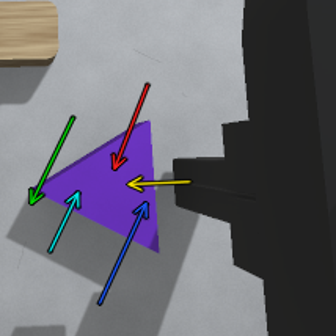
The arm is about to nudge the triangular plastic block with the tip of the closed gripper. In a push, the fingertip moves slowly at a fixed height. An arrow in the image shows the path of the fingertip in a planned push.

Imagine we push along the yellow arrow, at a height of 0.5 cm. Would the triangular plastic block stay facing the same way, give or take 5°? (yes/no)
yes
